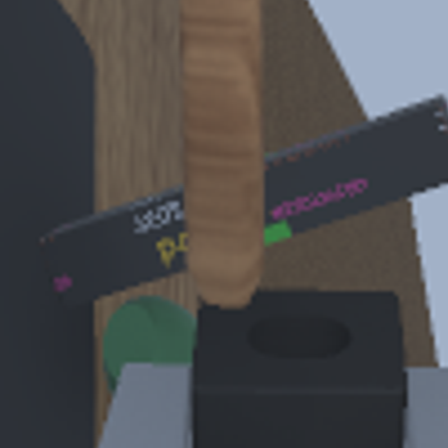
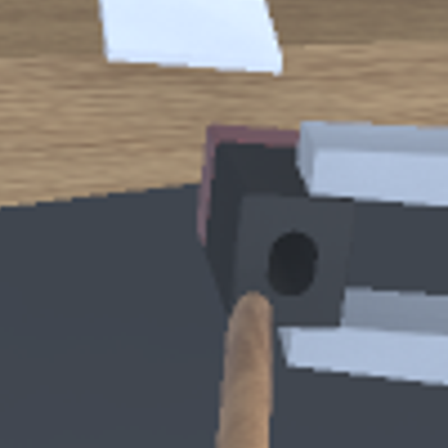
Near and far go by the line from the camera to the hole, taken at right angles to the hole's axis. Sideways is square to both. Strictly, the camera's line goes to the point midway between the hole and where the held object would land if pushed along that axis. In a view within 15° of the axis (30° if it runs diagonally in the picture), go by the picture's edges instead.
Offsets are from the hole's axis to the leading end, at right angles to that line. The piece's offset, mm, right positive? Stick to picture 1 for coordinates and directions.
-7.7 mm
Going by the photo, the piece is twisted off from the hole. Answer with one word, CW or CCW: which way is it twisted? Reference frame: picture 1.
CW
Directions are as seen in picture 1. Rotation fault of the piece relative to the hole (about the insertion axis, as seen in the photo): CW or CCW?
CW
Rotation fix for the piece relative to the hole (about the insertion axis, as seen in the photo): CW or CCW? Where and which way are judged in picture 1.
CCW
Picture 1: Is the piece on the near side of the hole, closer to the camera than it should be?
No
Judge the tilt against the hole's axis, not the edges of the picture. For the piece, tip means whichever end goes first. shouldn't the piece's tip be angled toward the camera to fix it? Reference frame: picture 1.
no
